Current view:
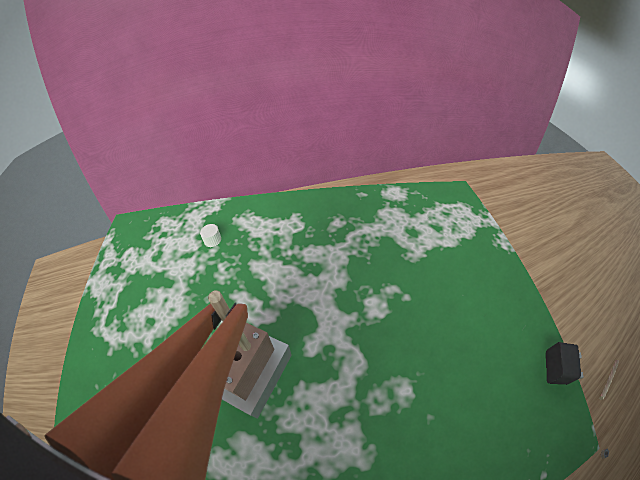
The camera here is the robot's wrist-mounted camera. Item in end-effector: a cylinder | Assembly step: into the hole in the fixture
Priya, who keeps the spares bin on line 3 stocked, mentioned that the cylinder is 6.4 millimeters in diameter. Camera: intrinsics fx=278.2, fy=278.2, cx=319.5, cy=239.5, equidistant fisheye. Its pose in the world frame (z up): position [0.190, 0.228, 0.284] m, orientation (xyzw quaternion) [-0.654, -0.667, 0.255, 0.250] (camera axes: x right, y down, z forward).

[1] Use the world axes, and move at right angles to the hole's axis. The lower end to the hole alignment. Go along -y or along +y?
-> -y
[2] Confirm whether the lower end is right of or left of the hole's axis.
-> Right
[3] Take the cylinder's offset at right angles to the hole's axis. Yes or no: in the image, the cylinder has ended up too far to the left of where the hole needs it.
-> No
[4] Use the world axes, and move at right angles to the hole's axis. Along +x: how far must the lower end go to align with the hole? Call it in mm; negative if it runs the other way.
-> +6.3
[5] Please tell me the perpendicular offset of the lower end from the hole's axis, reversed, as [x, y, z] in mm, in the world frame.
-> [6.3, -6.0, 0.0]
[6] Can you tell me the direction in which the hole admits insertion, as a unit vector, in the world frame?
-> [0.00, 0.00, -1.00]
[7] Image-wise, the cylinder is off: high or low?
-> High
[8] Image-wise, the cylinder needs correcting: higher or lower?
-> Lower
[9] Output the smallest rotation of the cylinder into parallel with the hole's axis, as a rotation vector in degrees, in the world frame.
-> [0, 0, 0]
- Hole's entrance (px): (236, 355)
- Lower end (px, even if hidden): (246, 346)
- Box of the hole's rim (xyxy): [231, 351, 241, 360]
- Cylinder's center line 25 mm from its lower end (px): (236, 331)
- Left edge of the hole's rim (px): (231, 355)
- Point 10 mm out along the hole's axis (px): (232, 350)
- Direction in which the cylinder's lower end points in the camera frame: [0.00, 0.67, 0.74]
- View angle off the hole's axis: 24 degrees
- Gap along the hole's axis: 2.0 mm
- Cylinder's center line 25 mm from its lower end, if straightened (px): (236, 331)
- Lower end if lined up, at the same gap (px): (235, 354)
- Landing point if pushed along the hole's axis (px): (246, 347)
